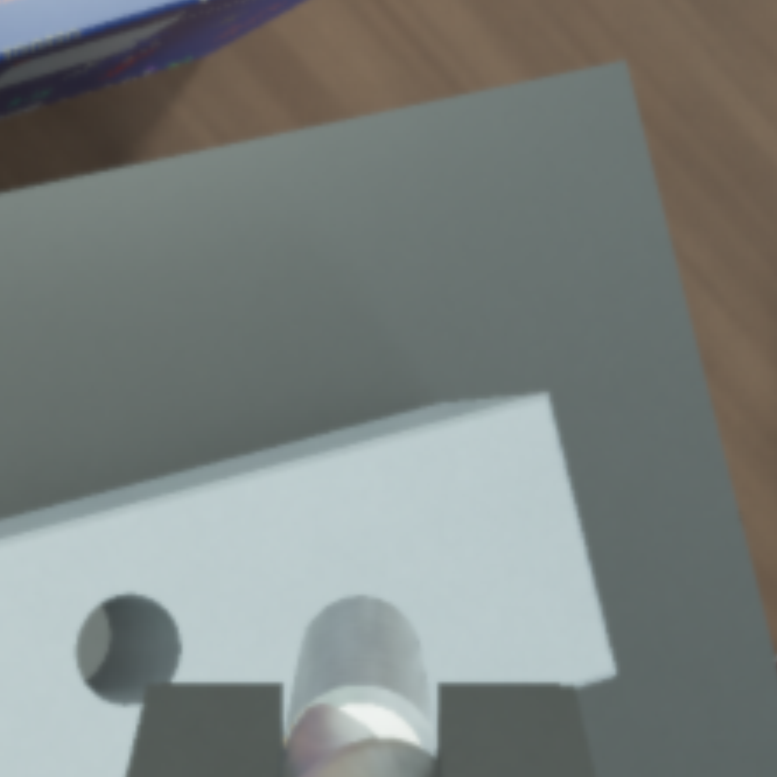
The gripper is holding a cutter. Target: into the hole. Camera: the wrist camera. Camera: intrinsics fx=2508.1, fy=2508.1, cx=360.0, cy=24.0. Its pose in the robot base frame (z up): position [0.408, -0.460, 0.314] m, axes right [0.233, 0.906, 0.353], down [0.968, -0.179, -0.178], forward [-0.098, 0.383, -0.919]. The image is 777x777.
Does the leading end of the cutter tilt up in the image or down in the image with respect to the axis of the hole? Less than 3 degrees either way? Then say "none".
Up
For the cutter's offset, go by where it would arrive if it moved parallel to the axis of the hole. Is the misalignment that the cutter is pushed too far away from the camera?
No
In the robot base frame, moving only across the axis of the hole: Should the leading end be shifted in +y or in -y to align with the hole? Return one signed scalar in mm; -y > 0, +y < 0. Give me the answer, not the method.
-0.1
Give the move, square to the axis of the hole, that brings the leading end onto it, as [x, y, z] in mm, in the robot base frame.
[2.0, 0.1, 0.0]
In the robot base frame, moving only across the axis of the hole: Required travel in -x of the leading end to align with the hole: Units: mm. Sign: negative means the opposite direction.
-2.0
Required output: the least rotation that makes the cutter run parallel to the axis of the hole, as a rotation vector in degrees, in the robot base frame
[-21, 1, 0]
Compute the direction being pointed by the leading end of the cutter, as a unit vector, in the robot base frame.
[0.02, 0.36, -0.93]
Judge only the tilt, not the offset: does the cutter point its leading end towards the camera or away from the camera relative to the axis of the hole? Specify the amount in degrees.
Away, 20 degrees
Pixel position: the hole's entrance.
(128, 649)
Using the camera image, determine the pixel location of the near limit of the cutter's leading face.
(313, 645)
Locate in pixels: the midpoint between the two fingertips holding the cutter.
(360, 748)
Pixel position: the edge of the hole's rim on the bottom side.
(118, 705)
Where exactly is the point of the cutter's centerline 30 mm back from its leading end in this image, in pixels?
(360, 757)
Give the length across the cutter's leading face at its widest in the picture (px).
100 px
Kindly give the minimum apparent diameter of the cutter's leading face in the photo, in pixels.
97 px
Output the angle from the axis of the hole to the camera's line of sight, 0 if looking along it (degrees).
16 degrees
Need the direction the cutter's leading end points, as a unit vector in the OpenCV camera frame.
[0.00, 0.12, 0.99]
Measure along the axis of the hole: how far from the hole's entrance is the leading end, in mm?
45.4 mm
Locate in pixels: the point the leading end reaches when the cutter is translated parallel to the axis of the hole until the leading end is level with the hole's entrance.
(121, 619)
